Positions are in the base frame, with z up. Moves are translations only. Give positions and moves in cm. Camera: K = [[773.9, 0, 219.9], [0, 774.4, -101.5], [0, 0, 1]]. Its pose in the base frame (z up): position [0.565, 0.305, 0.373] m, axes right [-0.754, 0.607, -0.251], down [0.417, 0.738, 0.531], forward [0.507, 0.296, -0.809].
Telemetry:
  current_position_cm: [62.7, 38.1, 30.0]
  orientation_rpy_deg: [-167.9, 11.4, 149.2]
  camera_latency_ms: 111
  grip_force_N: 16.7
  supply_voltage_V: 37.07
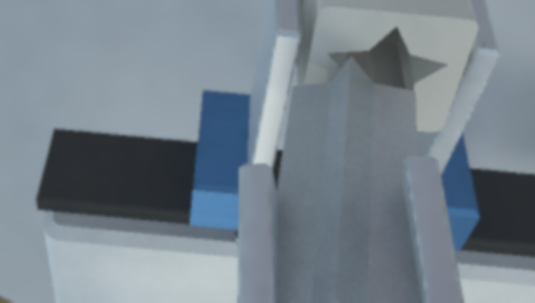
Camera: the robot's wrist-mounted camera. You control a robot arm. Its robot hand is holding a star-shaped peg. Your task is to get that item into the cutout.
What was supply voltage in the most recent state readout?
37.07 V
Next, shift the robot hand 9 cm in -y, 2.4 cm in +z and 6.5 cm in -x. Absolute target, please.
[56.2, 29.1, 32.4]
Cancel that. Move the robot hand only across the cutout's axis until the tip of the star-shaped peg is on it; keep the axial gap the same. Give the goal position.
[62.1, 38.2, 29.9]
